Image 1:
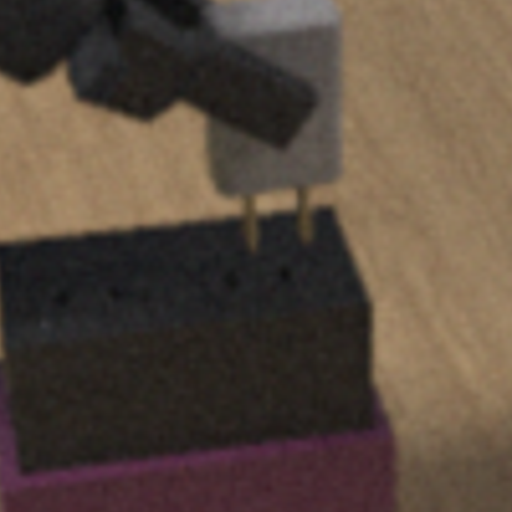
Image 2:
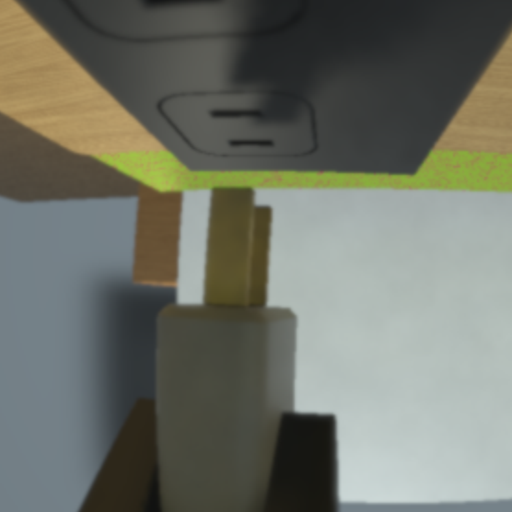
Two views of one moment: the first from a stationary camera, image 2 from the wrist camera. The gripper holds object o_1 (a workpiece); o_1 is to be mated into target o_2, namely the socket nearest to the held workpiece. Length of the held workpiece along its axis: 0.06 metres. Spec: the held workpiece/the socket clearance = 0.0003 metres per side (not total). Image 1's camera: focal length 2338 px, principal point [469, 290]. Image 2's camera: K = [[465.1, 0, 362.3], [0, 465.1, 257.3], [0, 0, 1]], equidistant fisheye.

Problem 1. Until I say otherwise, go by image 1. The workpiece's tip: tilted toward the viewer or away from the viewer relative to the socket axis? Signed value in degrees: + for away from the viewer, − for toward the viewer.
1.4
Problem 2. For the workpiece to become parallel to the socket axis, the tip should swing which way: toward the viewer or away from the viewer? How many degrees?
Toward, 1.4 degrees
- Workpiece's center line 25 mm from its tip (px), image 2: [235, 358]
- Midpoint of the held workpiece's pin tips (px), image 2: [244, 197]
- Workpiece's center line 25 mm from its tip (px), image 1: [274, 147]
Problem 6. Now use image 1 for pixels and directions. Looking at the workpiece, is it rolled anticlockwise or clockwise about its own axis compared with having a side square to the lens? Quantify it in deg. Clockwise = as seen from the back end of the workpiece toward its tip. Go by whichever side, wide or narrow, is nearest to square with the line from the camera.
Can't tell exactly from this view: probably between 18.0 degrees clockwise and 20.0 degrees anticlockwise. A closer look or another angle would help.
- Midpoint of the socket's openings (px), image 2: [244, 129]
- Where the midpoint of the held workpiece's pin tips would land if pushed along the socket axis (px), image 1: [278, 274]
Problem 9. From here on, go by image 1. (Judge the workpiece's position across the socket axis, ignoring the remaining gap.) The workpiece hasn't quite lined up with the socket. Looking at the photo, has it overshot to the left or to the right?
It has overshot to the right.
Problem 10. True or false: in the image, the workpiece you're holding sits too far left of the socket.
False
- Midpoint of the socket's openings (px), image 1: [258, 276]
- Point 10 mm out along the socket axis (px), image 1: [256, 240]
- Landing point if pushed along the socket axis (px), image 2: [249, 140]
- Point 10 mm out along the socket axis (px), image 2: [238, 193]
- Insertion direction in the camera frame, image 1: [-0.02, 0.85, 0.53]
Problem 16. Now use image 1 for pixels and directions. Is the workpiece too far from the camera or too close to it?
Too far from the camera, by 0.7 mm.
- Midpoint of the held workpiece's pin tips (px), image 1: [277, 240]
